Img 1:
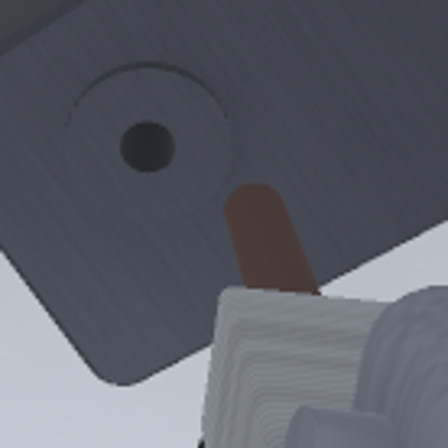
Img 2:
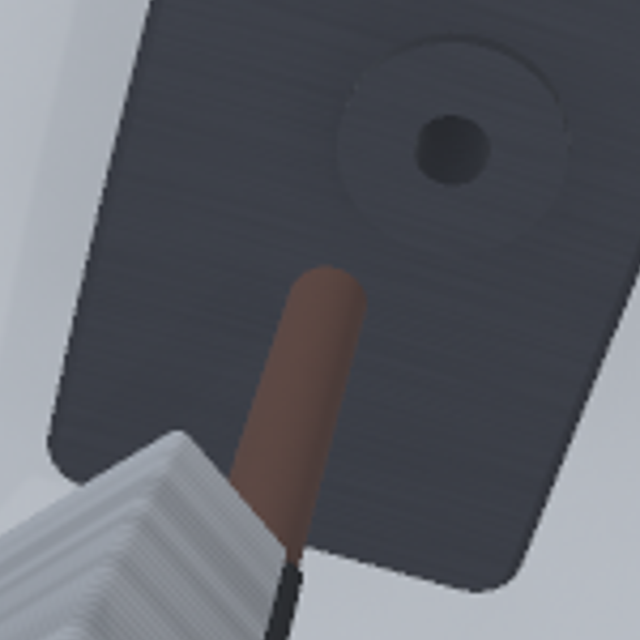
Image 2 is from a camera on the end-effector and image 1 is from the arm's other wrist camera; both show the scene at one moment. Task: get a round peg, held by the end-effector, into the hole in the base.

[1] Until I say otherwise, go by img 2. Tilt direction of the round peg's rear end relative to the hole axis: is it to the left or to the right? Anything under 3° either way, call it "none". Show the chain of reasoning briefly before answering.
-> Tip at [327, 301]
20 mm back along its center line: [282, 456]
If it were straight, that would be at [288, 443]
The difference has a component of 4.0 px to the left
At about 16.43 px/mm, that's 4.0 / 16.43 = 0.2 mm
Its rear end leans asin(0.2 / 20) = 1° that way, so its tip points to the right
=> none
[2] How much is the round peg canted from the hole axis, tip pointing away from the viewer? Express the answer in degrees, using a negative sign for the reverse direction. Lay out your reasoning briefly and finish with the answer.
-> Tip at [327, 301]
20 mm back along its center line: [282, 456]
If it were straight, that would be at [288, 443]
The difference has a component of 14.7 px away from the viewer
At about 14.13 px/mm, that's 14.7 / 14.13 = 1.0 mm
Its rear end leans asin(1.0 / 20) = 3° that way, so its tip points toward the viewer
=> -3
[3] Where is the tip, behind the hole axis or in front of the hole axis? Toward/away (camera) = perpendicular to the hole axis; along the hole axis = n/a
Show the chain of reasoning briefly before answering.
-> Img 2: tip at [327, 301], hole at [451, 150]
Img 1: tip at [254, 210], hole at [147, 147]
Let g be the gap along the axis, d the offset away from img 2's camera, and s the offset to the right in img 2
s ≈ -6.1 mm
In img 2 it looks 11.8 mm out along the axis: 0.36 g + 0.93 d + 0.05 s = 11.8
In img 1 it looks 5.6 mm out along the axis: 0.37 g - 0.57 d - 0.74 s = 5.6
Solving: g = 14.4 mm, d = 7.4 mm
=> behind
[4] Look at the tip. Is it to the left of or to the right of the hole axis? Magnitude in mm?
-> left, 6.1 mm
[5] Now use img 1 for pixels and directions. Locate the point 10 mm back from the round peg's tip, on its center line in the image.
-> [271, 260]
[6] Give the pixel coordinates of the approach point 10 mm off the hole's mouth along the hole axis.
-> [147, 186]
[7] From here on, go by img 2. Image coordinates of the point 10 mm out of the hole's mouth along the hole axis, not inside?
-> [442, 201]
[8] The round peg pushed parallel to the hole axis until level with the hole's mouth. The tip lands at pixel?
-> [350, 220]
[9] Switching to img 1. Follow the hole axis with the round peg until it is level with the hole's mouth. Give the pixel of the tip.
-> [242, 151]
